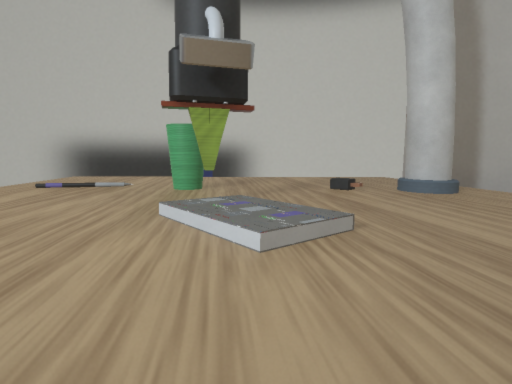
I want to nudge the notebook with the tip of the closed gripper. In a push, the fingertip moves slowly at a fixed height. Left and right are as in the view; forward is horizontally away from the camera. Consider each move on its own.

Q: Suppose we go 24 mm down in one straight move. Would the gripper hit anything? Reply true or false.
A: false

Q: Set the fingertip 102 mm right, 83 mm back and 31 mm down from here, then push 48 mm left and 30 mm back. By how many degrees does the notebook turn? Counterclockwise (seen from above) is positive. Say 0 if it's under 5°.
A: 0

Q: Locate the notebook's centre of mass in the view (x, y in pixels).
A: (246, 214)

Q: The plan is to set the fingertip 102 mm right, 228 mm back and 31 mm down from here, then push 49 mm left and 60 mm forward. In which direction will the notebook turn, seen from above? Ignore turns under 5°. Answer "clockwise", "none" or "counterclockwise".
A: clockwise

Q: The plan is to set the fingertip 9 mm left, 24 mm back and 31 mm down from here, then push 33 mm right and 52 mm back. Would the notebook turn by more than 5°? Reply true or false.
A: false

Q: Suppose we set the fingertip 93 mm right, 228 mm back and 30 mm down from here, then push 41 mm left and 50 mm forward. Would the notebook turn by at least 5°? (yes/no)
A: yes

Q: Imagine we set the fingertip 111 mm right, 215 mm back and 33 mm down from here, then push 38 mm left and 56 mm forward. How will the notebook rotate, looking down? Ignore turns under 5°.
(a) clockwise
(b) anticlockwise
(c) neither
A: c

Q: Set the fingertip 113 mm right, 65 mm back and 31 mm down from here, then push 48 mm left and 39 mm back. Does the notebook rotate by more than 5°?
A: No

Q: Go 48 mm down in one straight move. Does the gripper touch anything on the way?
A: Yes

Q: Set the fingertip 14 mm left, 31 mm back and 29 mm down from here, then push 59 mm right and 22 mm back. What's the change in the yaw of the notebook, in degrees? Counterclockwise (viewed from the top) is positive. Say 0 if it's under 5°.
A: -14

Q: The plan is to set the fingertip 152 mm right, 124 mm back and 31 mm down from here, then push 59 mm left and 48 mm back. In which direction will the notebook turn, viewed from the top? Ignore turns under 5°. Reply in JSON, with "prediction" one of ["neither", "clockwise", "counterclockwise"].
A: {"prediction": "clockwise"}

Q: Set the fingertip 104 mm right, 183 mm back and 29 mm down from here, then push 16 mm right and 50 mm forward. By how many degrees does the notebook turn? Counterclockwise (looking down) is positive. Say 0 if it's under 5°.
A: 17

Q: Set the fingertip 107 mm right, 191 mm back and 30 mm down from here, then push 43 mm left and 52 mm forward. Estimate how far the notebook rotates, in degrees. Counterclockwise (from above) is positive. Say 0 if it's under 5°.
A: 0

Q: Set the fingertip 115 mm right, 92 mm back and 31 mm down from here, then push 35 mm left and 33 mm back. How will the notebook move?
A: It slides, and turns clockwise by about 15° (seen from above).

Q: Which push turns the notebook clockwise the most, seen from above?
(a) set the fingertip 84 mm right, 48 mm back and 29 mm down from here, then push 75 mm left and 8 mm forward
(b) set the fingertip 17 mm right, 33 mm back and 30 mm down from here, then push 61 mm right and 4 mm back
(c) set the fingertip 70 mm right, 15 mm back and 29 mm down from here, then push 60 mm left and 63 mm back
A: (b)
